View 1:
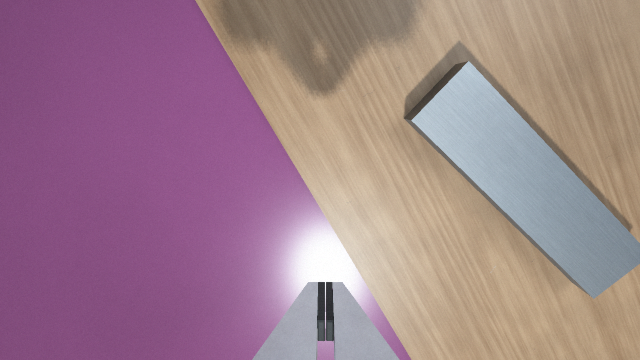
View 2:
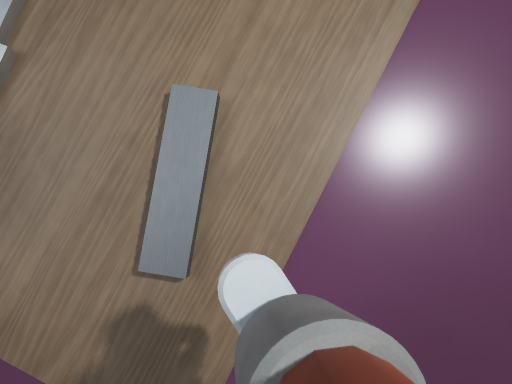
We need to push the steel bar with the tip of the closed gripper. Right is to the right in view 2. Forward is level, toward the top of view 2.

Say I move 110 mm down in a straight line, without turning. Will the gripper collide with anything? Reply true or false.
true
